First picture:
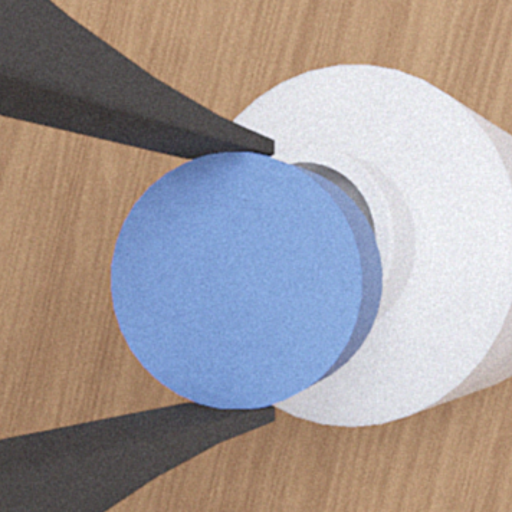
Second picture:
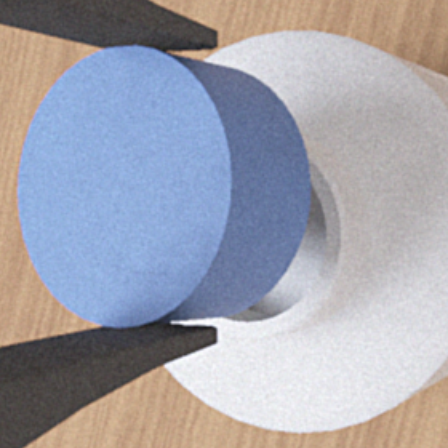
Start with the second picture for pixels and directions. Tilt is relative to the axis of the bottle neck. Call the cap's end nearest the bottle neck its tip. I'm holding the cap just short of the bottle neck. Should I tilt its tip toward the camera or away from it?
Away from the camera.
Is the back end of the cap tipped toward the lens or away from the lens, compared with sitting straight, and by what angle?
Away from the lens, 11°
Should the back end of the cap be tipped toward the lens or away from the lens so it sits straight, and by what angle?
Toward the lens, 11°
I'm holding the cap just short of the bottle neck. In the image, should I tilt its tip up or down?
Up
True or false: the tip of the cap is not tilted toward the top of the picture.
True
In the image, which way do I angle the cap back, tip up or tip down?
Tip up
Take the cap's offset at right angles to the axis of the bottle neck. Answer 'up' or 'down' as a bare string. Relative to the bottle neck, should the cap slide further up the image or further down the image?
down
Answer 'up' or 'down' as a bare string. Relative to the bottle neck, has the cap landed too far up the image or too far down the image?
up
